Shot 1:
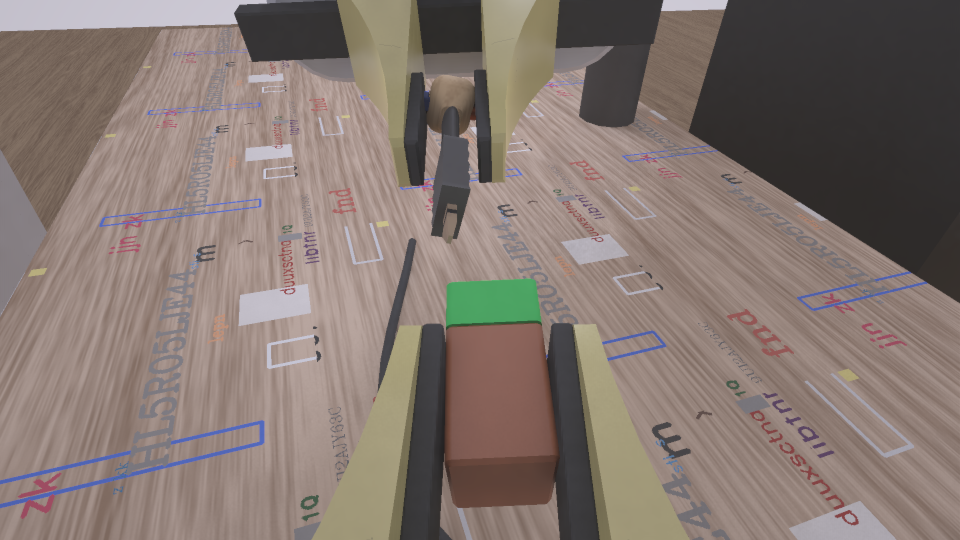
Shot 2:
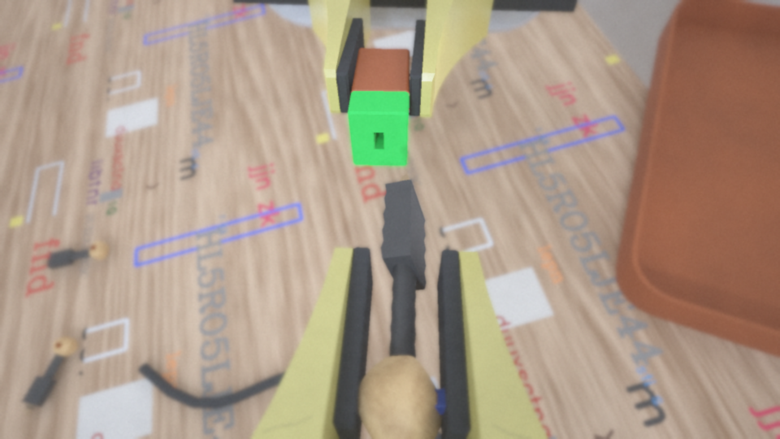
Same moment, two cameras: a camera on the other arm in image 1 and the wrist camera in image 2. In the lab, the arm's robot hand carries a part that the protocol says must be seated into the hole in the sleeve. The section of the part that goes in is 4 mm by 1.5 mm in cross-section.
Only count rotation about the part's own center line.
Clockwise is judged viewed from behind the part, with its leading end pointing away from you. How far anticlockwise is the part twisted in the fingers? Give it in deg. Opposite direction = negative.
15

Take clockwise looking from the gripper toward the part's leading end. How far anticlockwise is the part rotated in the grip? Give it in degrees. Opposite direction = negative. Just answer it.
15

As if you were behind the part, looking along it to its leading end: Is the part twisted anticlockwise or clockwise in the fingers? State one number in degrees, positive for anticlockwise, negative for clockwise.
15
